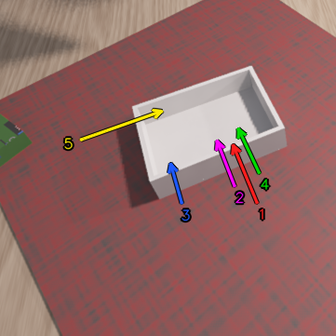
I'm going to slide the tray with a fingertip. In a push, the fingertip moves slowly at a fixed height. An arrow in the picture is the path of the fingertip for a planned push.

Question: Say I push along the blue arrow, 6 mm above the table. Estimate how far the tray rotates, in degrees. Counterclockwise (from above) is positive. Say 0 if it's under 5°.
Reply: -24
